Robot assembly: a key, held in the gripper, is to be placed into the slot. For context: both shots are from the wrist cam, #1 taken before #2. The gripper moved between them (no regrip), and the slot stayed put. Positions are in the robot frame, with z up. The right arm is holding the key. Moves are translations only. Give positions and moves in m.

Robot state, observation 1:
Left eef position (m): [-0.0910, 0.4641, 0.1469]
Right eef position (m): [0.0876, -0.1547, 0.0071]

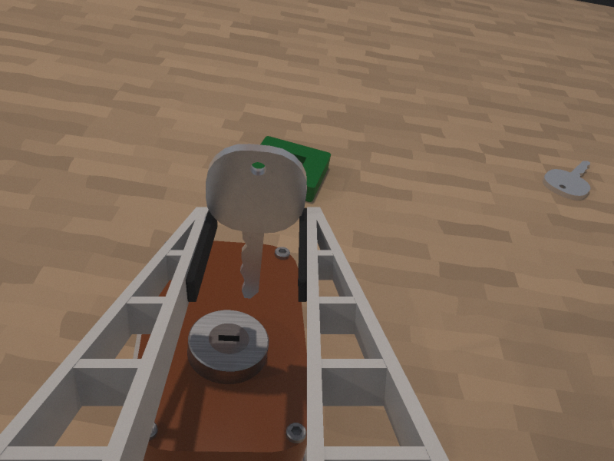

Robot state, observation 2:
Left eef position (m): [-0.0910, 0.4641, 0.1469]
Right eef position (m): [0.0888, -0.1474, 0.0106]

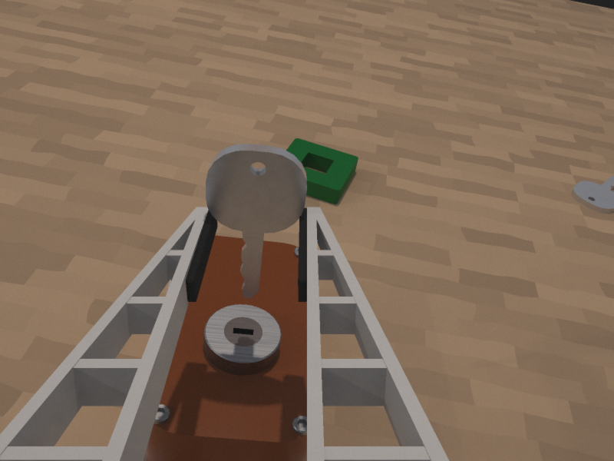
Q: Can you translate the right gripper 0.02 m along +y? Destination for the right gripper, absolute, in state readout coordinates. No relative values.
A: [0.0888, -0.1274, 0.0106]
